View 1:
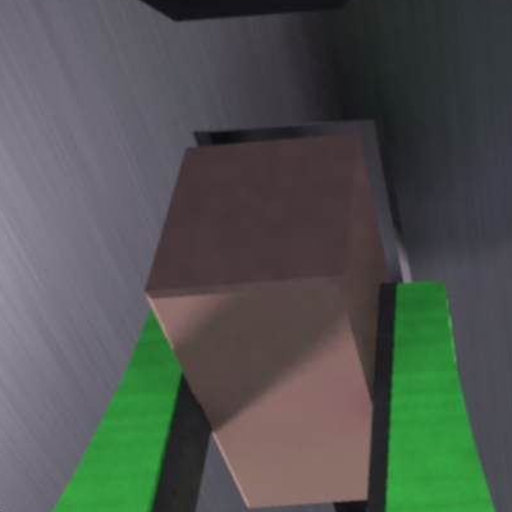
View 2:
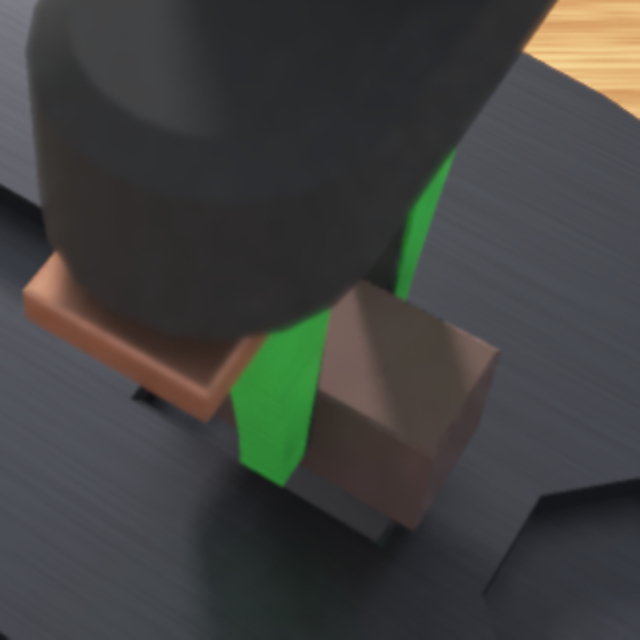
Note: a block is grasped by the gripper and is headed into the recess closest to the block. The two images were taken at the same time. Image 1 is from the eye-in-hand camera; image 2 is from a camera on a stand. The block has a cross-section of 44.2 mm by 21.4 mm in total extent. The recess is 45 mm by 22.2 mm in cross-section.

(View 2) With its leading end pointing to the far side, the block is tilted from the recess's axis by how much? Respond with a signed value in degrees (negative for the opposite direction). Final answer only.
0.0

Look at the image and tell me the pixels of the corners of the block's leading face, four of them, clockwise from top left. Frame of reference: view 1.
[193, 147], [354, 134], [402, 351], [272, 361]

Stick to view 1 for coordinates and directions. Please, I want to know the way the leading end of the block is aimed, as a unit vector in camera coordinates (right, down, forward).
[-0.03, -0.69, 0.72]

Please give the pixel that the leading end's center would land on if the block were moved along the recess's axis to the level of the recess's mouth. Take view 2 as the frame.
[321, 432]

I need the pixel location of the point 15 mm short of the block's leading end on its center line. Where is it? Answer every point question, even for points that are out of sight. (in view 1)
[297, 345]

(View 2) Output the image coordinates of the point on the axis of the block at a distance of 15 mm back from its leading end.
[331, 364]

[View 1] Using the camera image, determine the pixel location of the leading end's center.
[309, 260]

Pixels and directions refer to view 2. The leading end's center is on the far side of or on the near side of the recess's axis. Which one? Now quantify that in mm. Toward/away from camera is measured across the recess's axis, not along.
2.4 mm to the near side

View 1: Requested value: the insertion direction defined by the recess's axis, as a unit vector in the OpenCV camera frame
[-0.03, -0.69, 0.72]

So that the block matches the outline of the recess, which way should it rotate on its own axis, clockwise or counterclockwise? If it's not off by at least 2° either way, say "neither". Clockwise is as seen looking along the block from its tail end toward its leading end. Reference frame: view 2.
neither

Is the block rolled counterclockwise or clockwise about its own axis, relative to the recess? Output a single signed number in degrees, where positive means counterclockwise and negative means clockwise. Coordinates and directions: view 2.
0.7

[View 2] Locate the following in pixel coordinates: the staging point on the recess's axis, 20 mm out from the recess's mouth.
[299, 353]

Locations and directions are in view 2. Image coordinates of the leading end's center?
[324, 411]

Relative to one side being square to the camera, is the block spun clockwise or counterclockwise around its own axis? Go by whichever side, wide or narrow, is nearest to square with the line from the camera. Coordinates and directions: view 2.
clockwise

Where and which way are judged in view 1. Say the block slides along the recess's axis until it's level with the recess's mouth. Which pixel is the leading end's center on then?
[313, 223]

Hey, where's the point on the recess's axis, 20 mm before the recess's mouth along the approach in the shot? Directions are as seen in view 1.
[307, 358]

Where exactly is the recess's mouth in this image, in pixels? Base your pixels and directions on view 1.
[320, 251]

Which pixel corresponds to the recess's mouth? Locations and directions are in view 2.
[292, 415]
